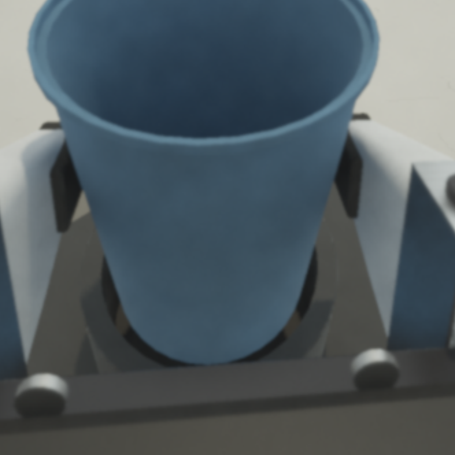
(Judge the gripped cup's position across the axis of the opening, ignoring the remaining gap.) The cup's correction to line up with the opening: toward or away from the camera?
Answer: Away
